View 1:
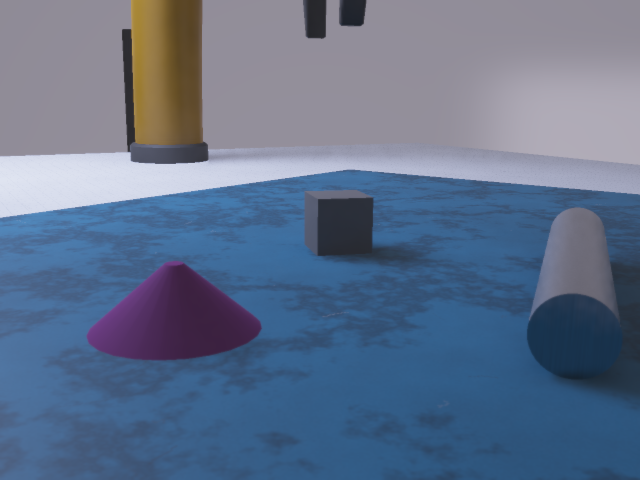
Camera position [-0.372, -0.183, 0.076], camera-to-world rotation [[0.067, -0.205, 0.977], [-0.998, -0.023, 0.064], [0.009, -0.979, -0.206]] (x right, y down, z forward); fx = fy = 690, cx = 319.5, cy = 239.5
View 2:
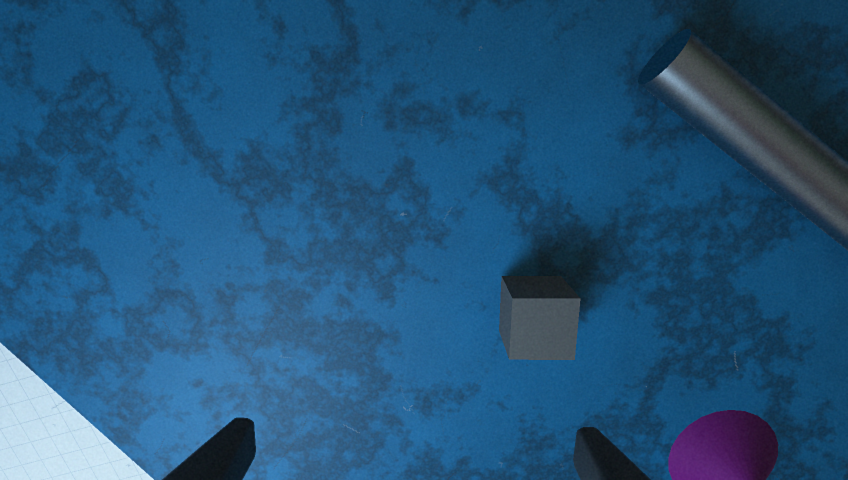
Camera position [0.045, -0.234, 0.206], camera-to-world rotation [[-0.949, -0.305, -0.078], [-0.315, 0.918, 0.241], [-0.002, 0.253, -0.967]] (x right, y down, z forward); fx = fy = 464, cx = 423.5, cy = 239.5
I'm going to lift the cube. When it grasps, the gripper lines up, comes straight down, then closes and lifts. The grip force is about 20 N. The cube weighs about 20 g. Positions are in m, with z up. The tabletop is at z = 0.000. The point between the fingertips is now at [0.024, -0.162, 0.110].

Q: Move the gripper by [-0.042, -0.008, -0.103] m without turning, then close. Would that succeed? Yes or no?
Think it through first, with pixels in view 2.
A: Open fingertips: [427, 299] and [595, 303]
Their height above the table: 0.007 m
Way in: clear.
The fingers overlap it by 0.021 m from their tips.
Width at the pads: 0.027 m
Once gripped, the pads press on it head-on.
Weight: about 20 g
Center of mass: [536, 315], 0.004 m horizontally from the middle of where it's gripped
The pads can hold that.
Answer: Yes

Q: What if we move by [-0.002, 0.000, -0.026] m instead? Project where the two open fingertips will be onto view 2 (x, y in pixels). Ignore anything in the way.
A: [292, 380] and [553, 387]

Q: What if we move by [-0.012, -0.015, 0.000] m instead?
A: [321, 398] and [648, 407]
